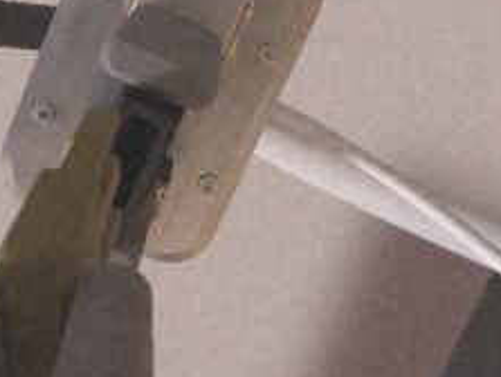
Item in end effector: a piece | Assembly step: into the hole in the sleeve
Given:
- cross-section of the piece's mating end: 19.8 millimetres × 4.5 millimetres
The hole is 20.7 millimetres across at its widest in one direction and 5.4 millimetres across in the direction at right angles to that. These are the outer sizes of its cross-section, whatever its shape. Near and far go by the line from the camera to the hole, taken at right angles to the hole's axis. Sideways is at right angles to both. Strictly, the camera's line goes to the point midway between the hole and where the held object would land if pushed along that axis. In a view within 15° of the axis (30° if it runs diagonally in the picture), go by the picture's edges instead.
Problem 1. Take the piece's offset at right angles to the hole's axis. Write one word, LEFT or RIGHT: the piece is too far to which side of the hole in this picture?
LEFT

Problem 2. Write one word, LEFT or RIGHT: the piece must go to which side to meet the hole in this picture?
RIGHT

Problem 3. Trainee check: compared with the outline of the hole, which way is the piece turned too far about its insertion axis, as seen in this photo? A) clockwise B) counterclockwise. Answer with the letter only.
B

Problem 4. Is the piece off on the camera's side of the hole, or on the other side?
the camera's side

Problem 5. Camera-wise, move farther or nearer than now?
Farther

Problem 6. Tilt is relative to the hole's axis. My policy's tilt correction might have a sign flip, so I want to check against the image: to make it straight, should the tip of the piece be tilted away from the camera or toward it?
The tip should be tilted away from the camera.
